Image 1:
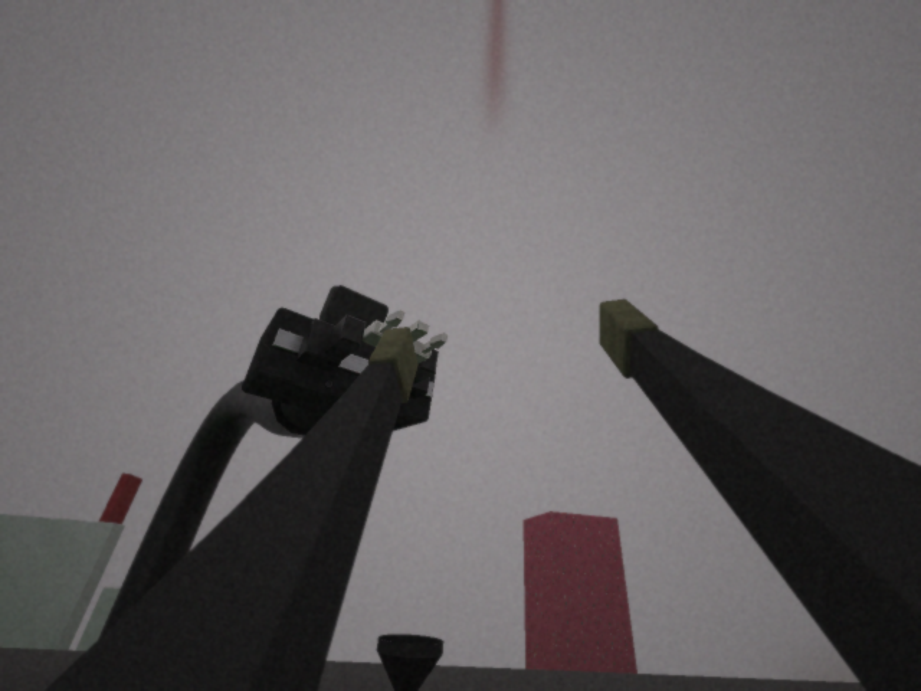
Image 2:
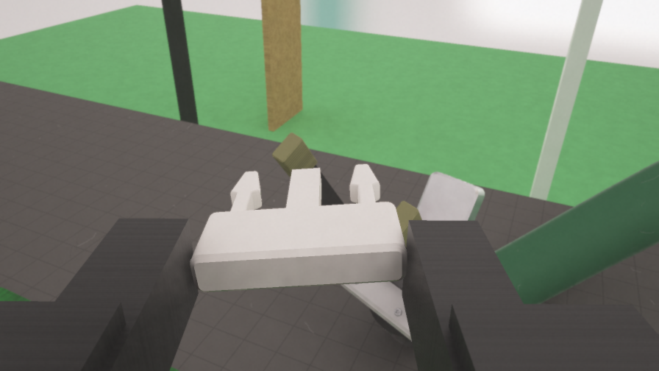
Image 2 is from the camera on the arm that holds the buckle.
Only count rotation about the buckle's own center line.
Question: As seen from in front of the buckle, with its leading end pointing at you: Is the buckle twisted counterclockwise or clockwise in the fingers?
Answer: Clockwise
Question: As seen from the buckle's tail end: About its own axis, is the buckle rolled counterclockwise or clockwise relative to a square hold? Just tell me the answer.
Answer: Counterclockwise
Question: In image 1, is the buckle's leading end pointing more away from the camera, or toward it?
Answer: Toward
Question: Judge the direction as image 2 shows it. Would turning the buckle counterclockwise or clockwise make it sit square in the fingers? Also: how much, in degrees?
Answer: Clockwise, 4°
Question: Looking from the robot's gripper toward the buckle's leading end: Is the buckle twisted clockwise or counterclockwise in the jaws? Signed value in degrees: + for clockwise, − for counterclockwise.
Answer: -4
